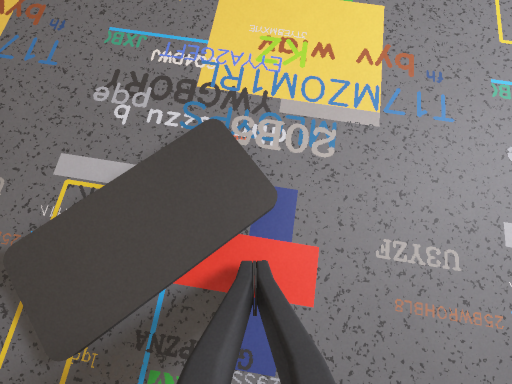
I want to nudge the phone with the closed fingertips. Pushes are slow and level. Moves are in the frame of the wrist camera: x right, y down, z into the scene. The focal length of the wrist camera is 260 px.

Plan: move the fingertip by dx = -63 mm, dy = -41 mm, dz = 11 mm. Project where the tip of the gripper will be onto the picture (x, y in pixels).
(154, 203)

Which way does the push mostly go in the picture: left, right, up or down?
left

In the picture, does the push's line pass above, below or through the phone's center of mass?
Above it

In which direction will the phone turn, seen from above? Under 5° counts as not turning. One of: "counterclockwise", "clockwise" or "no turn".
counterclockwise
